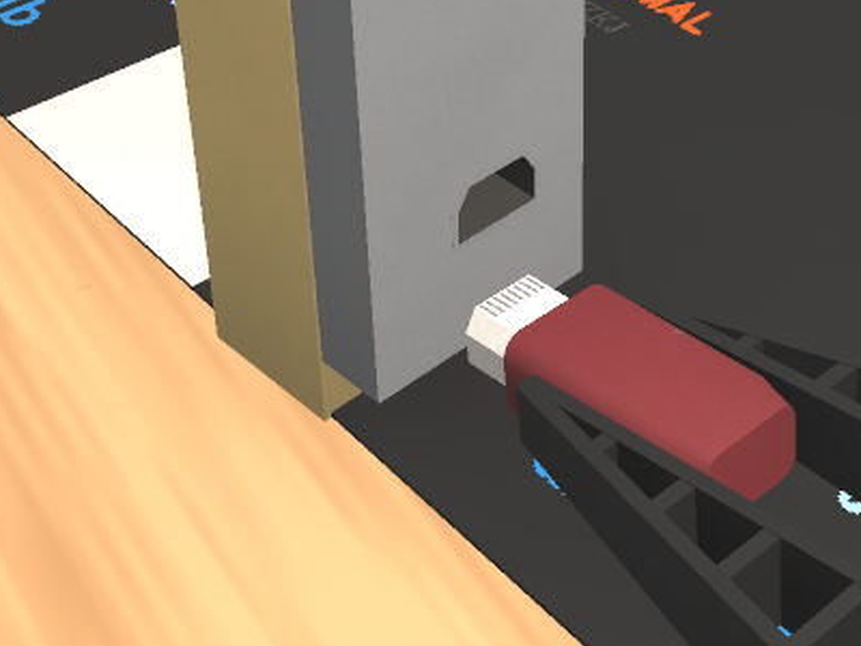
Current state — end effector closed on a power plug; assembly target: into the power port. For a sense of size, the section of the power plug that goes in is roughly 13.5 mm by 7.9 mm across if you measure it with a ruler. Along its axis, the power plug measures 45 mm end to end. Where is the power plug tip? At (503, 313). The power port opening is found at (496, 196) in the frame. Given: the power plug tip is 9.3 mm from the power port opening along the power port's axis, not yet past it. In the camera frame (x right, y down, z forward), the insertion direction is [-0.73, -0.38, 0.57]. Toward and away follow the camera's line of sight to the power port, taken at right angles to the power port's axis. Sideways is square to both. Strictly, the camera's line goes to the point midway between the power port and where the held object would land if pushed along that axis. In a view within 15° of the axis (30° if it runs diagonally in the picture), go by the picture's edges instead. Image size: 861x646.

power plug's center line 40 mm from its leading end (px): (723, 449)
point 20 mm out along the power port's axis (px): (602, 263)
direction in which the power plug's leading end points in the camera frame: [-0.70, -0.31, 0.64]
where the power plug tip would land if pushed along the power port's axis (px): (456, 281)
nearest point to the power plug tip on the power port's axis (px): (545, 226)
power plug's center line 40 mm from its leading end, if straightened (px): (729, 468)
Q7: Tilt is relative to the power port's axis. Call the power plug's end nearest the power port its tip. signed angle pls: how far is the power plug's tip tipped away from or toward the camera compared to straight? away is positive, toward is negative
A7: +5°
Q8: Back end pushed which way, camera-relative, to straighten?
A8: Away from the camera.
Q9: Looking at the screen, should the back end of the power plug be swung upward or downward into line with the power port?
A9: downward
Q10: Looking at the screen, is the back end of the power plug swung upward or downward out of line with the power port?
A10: upward
